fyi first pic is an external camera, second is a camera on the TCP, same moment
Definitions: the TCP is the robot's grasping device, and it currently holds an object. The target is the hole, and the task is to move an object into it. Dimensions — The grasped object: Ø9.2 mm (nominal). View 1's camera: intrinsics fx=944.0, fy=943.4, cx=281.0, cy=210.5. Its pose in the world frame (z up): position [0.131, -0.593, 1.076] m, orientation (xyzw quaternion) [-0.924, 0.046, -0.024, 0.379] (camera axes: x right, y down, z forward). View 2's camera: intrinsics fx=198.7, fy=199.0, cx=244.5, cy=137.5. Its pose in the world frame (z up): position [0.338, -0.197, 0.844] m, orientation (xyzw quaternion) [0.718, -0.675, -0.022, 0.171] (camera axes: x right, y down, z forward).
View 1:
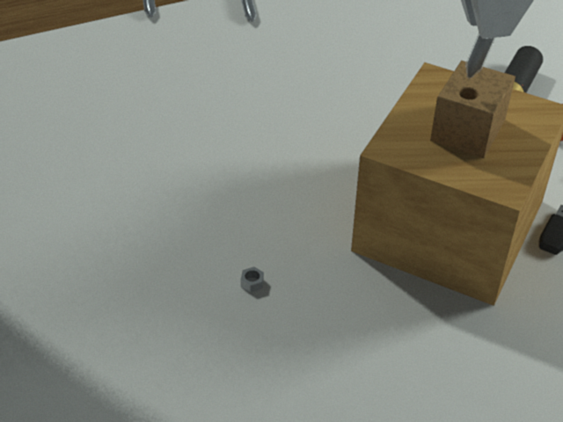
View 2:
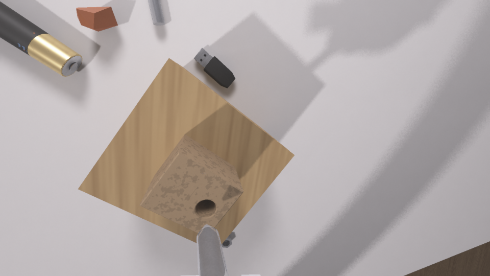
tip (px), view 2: [206, 226]
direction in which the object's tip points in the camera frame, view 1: [-0.19, 0.67, 0.72]
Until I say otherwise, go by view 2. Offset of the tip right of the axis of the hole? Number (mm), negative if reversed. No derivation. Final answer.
0.0
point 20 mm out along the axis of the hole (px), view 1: [474, 63]
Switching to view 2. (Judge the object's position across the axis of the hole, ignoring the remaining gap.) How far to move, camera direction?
1.6 mm toward the camera.
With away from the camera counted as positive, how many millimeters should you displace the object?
-1.6 mm
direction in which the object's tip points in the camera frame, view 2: [-0.26, -0.10, 0.96]
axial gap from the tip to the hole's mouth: 10.8 mm
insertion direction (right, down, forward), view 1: [-0.01, 0.70, 0.71]
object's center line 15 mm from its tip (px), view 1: [478, 55]
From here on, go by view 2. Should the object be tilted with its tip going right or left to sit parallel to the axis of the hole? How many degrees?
4 deg right
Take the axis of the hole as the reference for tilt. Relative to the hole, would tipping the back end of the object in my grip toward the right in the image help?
No
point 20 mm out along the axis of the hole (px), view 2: [206, 239]
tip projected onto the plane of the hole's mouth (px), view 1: [465, 93]
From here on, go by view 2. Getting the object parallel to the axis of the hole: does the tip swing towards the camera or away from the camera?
towards
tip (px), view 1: [468, 77]
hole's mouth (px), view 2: [205, 209]
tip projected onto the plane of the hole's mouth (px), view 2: [206, 211]
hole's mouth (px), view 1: [468, 93]
